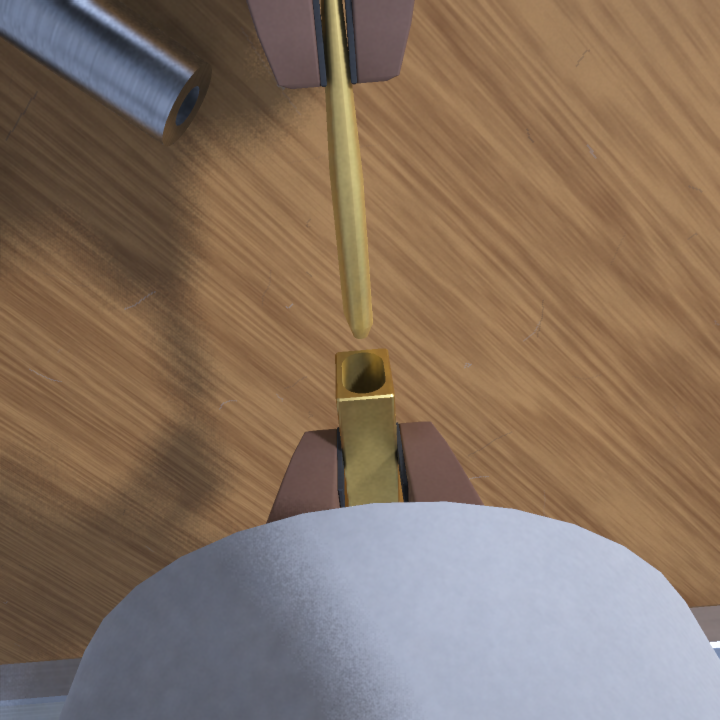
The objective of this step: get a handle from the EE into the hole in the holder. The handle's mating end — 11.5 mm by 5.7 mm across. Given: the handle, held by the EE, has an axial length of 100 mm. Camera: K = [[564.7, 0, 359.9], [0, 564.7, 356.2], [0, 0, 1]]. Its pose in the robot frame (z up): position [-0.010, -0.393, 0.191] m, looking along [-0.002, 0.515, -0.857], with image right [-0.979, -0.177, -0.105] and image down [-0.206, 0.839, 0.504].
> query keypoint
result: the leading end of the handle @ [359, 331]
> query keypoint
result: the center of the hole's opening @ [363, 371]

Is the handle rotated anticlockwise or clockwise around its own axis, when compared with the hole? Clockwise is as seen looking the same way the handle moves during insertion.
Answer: Anticlockwise

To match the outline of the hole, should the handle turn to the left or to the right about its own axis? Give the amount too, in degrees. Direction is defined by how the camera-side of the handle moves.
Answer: Left, 10.2°

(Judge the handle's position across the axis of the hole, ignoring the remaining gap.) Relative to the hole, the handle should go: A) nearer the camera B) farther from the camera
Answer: A

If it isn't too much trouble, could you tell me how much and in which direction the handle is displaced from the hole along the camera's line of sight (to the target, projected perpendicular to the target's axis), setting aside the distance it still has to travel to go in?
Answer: 15.9 mm away from the camera

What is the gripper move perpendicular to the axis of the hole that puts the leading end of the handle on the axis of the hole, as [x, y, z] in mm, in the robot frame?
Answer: [-2.6, 0.5, 15.7]

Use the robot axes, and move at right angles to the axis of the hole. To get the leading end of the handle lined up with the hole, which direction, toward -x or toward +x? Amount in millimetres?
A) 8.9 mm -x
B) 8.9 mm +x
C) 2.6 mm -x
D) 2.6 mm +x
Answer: C

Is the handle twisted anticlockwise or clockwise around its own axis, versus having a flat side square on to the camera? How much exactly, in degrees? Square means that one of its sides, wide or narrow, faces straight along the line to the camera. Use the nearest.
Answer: Anticlockwise, 10.1°

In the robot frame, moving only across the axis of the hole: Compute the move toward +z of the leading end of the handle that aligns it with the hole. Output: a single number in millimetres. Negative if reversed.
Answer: +15.7

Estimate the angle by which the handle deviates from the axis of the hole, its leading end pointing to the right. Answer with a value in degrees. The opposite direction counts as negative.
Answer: 0.0

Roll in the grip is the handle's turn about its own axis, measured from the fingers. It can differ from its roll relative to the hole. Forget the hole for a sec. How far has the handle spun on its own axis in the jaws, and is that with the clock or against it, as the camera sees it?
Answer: 10.2 degrees against the clock

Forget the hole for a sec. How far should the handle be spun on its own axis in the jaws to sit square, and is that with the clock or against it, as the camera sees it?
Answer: 10.2 degrees with the clock

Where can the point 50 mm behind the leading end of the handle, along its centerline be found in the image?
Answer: [340, 105]

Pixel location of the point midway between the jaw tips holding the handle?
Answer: [338, 83]

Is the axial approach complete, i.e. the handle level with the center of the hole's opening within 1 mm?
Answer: Yes

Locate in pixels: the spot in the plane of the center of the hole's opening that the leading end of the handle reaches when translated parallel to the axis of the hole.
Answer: [359, 333]
